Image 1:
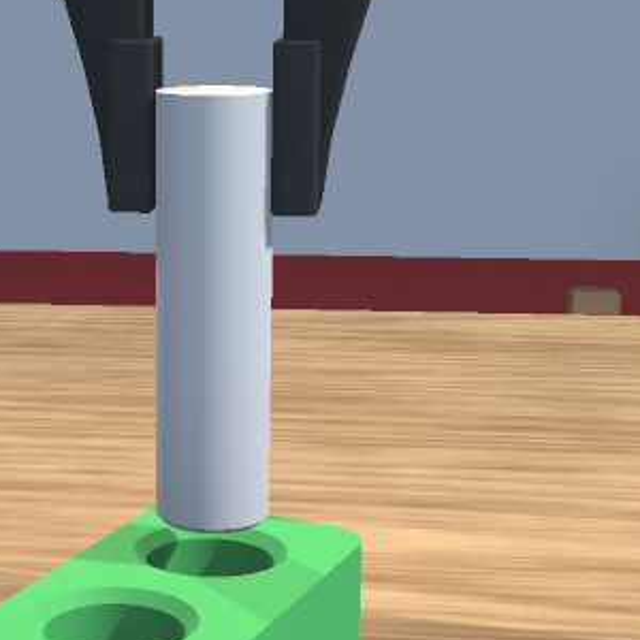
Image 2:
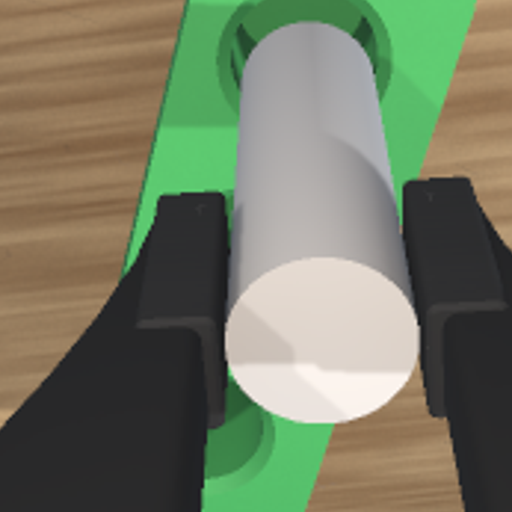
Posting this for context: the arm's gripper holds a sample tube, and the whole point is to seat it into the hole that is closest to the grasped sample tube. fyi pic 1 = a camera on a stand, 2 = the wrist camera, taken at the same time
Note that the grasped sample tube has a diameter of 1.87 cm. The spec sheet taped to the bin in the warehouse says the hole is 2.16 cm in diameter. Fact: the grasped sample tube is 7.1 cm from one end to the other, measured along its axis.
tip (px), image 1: (211, 516)
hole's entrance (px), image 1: (210, 549)
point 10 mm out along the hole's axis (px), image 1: (210, 492)
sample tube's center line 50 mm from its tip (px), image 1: (213, 219)
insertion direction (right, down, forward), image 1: [0.01, 0.98, 0.19]
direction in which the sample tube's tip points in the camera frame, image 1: [0.01, 0.98, 0.19]
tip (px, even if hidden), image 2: (307, 83)
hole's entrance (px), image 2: (304, 63)
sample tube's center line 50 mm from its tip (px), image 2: (316, 244)
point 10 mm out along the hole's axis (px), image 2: (305, 87)
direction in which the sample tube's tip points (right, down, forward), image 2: [0.03, -0.46, 0.89]
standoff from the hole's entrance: 6.0 mm
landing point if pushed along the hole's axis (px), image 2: (306, 68)
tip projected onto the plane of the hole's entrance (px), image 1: (211, 551)
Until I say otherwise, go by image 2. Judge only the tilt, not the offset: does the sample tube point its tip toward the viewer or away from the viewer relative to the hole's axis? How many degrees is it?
0 degrees
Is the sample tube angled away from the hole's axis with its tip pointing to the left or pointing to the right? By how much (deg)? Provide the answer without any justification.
0 degrees
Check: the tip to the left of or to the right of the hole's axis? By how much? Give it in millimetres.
right, 0.3 mm
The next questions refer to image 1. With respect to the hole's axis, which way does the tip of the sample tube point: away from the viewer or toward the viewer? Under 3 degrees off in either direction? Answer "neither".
neither
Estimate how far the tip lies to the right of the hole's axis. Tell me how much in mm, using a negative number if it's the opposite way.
0.2
